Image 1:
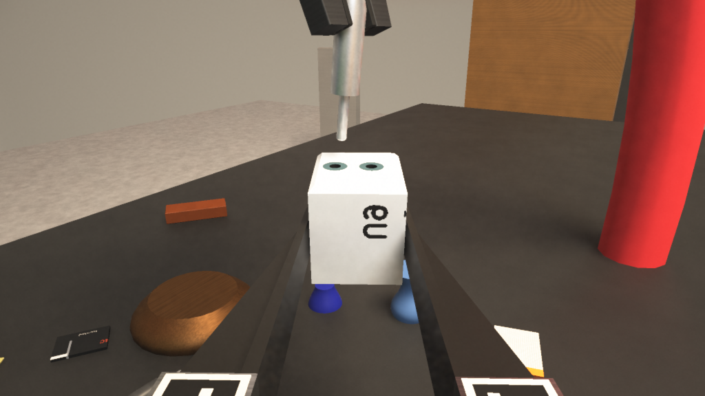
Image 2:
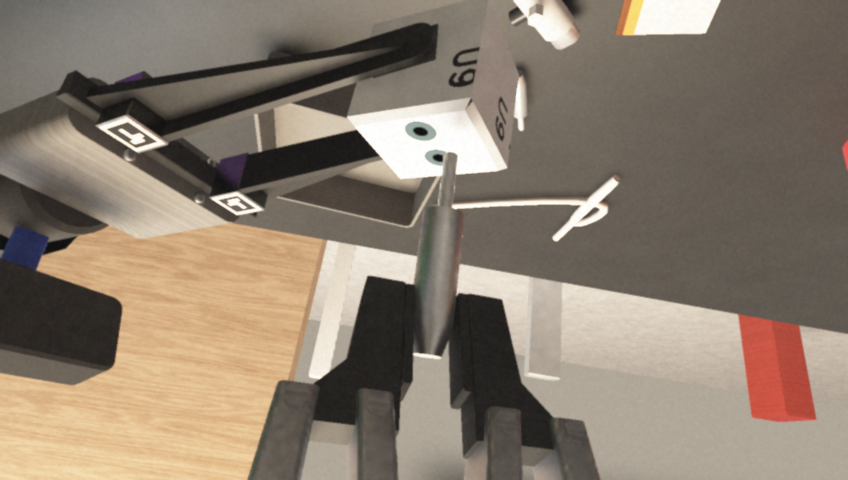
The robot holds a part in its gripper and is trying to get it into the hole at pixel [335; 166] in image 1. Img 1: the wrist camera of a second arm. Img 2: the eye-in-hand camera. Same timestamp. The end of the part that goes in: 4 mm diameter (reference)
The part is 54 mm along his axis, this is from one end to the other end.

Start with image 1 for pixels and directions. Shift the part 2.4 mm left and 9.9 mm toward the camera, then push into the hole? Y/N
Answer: No. Tilt the part's tail end 5° left, pivoting on its tip. Then make that move, and guide it straight in.
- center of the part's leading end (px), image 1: (341,139)
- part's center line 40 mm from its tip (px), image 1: (349,30)
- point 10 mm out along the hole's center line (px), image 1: (334,140)
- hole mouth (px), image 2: (420,131)
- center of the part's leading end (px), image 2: (451,153)
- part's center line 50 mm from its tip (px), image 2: (429,337)
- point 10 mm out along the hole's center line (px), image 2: (414,161)
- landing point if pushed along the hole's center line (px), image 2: (455,131)
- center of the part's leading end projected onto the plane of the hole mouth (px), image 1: (341,157)
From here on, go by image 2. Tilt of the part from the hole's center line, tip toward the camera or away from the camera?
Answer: toward
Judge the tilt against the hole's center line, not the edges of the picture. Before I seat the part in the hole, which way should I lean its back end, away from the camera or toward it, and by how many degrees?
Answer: Toward the camera, by 3 degrees.
